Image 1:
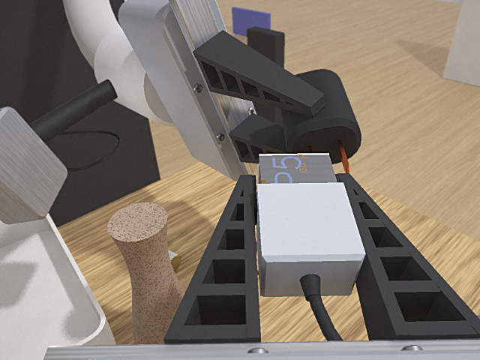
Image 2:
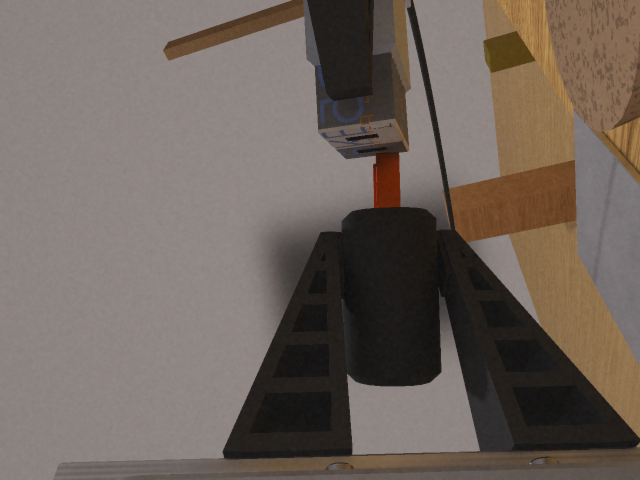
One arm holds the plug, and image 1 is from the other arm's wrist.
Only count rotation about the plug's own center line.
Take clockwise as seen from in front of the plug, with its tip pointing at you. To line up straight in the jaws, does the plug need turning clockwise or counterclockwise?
counterclockwise
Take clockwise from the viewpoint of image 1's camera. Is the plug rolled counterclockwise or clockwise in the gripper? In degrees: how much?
clockwise, 3°
